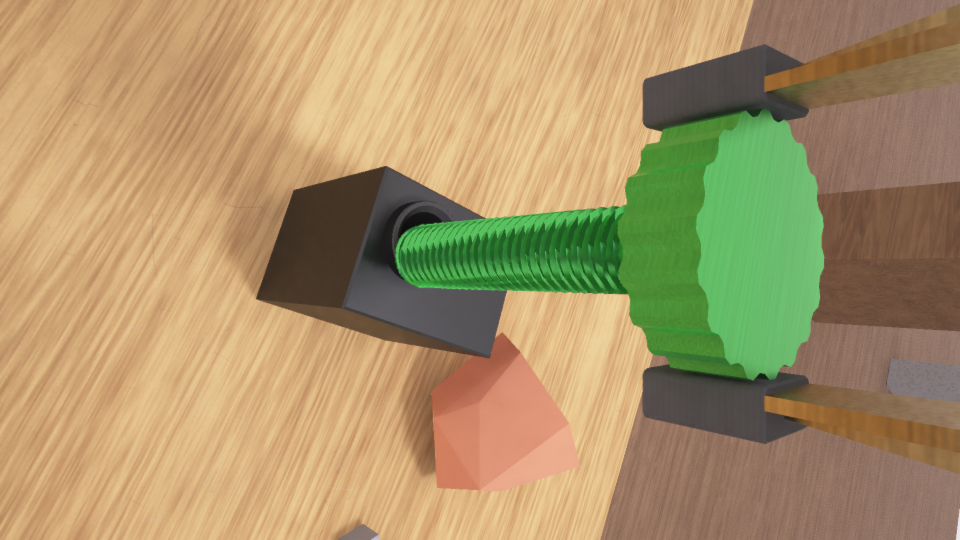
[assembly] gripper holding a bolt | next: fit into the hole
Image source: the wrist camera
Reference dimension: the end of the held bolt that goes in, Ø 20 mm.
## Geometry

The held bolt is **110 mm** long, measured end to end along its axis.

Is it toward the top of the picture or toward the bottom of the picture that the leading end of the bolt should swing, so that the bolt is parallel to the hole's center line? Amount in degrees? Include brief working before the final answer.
Leading end at (420, 256)
50 mm back along its center line: (530, 252)
If it were straight, that would be at (530, 252)
The difference has a component of 0.2 px toward the bottom of the picture
At about 3.93 px/mm, that's 0.2 / 3.93 = 0.1 mm
Its rear end leans asin(0.1 / 50) = 0° that way
So: 0°

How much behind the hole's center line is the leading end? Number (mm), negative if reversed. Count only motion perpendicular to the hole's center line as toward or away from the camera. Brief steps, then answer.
Leading end at (420, 256), hole at (428, 242)
Gap along the axis ≈ 10.6 mm
Pushed straight in, it lands at (402, 256)
Its miss has a component of 27.3 px toward the viewer
Scale that way ≈ 2.47 px/mm
Offset = 27.3 / 2.47 = 11.1 mm
So: -11.1
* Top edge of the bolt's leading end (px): (418, 227)
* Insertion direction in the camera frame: [-0.63, 0.00, 0.78]
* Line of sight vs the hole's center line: 35°
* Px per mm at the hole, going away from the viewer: 2.4
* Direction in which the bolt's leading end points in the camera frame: [-0.63, 0.00, 0.78]
